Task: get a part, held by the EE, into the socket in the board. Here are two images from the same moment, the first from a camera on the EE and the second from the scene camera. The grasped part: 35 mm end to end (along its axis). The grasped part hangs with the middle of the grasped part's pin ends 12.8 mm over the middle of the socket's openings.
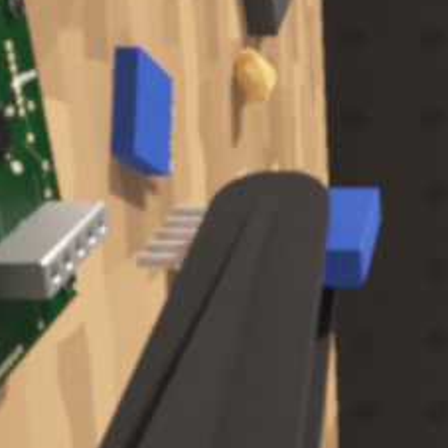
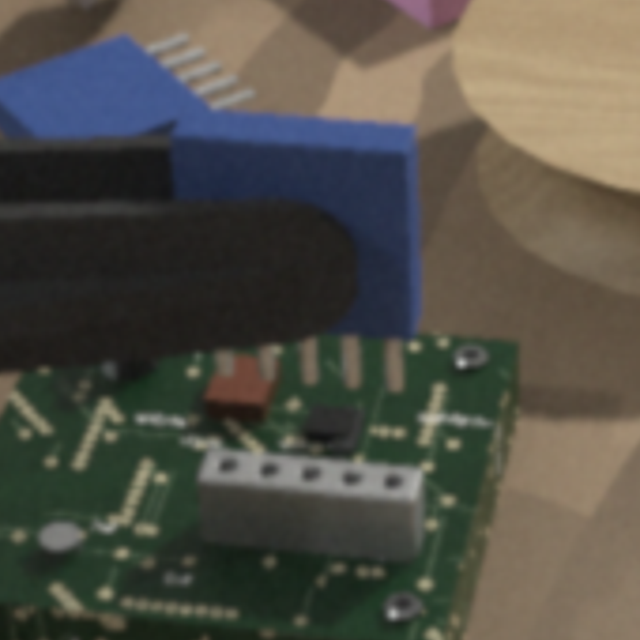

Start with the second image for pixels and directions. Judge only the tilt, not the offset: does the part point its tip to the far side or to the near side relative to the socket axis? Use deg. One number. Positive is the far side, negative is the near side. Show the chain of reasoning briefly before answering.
If it were straight, the part would be seen about 52° from end-on
It's seen about 52° from end-on
Its back end leans 52 - 52 = 0°
So: 0
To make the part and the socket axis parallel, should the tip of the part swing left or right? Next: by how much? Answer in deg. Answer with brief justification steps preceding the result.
Tip at x=309, y=379
30 mm back along its center line: x=295, y=166
If it were straight, that would be at x=295, y=166
The difference has a component of 0.0 px right
At about 9.02 px/mm, that's 0.0 / 9.02 = 0.0 mm
Its back end leans asin(0.0 / 30) = 0° that way
So: 0°
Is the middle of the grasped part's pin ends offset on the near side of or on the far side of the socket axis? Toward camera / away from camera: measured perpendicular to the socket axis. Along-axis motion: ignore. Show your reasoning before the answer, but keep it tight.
The second image: tip at x=309, y=379, socket at x=309, y=473
The first image: tip at x=157, y=234, socket at x=79, y=246
Let g be the gap along the axis, d the offset away from the second image's camera, and s the offset to the right in the second image
s ≈ 0.8 mm
In the second image it looks 11.0 mm out along the axis: 0.77 g + 0.64 d = 11.0
In the first image it looks 11.7 mm out along the axis: 0.93 g - 0.23 d + 0.3 s = 11.7
Solving: g = 12.8 mm, d = 1.8 mm
So: far side
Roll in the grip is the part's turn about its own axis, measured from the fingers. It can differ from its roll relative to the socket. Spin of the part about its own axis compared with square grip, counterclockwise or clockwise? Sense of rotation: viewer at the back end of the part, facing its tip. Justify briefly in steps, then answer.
Across its tip, its midline runs from x=217, y=371 to x=402, y=387
Square in the fingers, that would run from x=215, y=385 to x=403, y=373
So it's rolled about 14° clockwise
So: clockwise
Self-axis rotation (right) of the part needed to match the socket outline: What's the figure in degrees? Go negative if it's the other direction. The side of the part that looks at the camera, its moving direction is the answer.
0
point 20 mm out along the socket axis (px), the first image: x=202, y=246
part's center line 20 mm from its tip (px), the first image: x=280, y=234
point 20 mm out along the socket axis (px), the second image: x=300, y=340
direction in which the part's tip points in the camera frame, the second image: [0.02, 0.77, 0.64]
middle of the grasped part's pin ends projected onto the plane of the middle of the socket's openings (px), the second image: x=315, y=463
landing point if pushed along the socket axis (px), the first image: x=78, y=235
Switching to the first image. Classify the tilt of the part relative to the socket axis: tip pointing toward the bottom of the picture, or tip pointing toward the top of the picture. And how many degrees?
0°
